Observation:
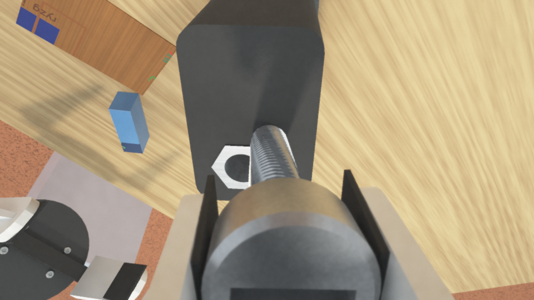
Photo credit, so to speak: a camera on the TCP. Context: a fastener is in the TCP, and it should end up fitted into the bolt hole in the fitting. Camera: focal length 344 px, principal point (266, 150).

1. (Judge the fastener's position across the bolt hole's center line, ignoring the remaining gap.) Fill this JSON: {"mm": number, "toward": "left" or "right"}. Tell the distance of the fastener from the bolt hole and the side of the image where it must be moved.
{"mm": 9.9, "toward": "left"}

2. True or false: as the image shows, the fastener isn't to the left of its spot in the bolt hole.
True

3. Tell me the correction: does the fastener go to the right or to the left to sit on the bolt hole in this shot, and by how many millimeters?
To the left, 9.9 millimeters

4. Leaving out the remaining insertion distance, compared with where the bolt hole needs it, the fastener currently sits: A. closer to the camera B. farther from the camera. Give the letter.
A

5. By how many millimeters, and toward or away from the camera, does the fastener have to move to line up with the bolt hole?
20.1 mm away from the camera.

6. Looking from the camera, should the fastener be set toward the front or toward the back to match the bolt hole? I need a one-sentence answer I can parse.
It should be set toward the back.

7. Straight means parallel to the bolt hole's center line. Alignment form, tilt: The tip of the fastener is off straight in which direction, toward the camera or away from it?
The tip is off straight by 19° away from the camera.

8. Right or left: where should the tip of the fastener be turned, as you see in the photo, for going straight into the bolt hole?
right

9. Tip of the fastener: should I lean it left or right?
Right.

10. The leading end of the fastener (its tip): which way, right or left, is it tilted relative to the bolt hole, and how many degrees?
Left, 3°
